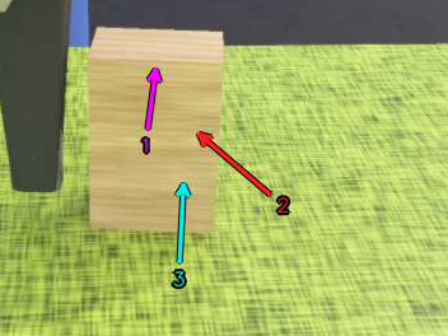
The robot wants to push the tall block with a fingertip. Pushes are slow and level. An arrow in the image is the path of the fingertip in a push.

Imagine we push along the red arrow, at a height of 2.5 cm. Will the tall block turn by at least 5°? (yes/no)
yes
